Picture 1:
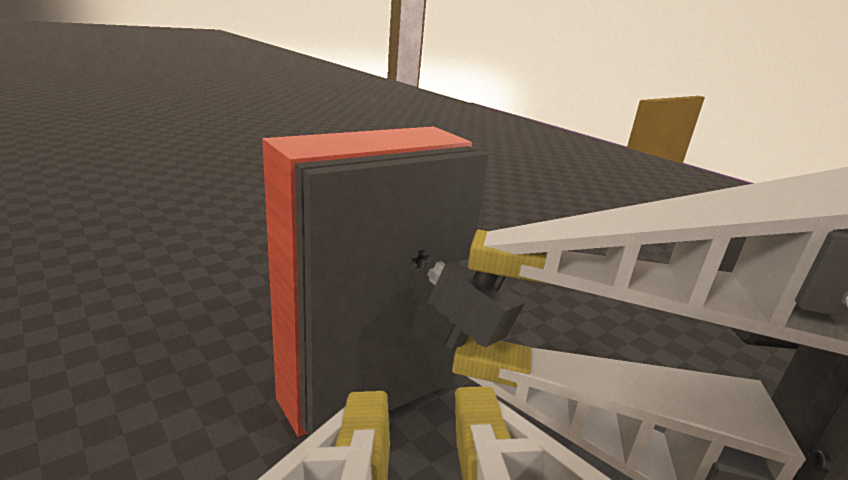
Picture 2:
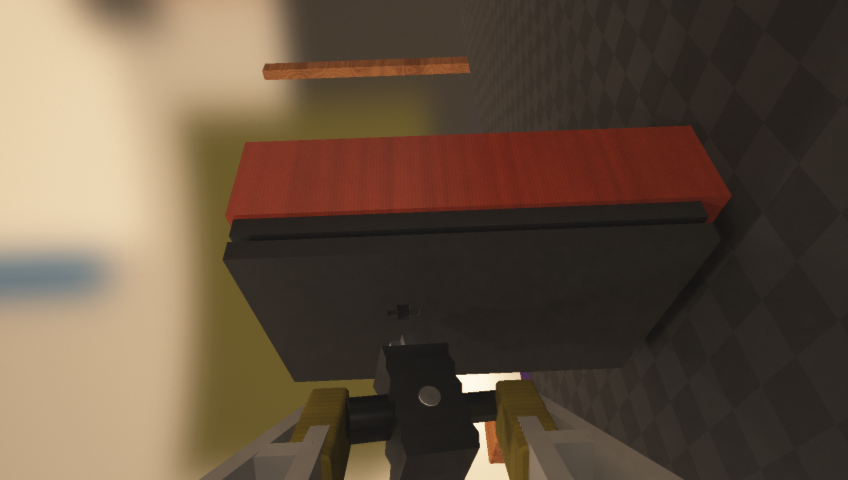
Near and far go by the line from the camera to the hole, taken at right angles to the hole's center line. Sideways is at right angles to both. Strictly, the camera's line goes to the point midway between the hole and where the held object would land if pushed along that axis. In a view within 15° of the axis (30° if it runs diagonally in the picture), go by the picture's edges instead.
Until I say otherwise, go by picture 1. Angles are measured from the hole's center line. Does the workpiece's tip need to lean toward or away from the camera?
It needs to lean away from the camera.

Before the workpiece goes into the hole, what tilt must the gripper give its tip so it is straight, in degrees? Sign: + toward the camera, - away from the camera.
-17°

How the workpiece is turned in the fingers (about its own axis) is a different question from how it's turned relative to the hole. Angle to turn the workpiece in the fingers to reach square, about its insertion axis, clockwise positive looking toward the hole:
-12°

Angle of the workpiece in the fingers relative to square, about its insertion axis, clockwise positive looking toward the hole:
+12°

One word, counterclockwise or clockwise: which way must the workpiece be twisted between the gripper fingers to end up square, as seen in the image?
counterclockwise

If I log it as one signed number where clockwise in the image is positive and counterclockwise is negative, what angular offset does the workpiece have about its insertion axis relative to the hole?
14°

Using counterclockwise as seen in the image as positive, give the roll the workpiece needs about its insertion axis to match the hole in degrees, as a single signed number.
14
